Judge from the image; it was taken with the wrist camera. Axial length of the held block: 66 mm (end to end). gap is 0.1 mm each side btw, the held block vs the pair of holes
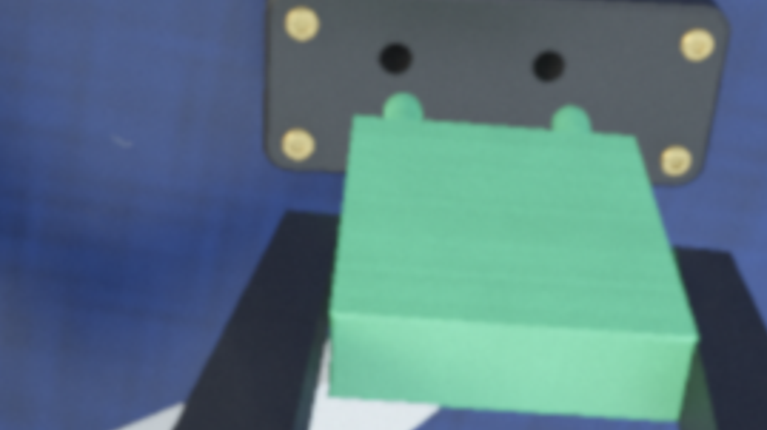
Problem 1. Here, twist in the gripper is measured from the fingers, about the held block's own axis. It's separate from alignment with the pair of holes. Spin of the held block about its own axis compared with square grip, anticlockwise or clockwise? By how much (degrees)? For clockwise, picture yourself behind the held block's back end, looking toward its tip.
0°

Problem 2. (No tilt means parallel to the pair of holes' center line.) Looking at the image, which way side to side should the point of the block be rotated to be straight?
Left

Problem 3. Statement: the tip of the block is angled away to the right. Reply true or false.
true

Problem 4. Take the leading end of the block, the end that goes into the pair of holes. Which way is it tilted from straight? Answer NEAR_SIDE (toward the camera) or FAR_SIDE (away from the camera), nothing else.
FAR_SIDE

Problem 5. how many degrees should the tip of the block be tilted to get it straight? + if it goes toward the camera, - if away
+2°

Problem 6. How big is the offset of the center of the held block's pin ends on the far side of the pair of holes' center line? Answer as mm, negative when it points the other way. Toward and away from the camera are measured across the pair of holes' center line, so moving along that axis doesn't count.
0
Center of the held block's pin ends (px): (486, 115)
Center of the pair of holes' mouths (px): (472, 62)
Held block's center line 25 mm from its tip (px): (493, 193)
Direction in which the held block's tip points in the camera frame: [-0.02, -0.51, 0.86]
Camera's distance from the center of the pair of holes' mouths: 21.6 cm
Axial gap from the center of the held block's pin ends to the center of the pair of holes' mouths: 20 mm
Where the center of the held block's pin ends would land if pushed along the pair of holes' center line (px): (473, 62)
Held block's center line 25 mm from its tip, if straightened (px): (507, 198)
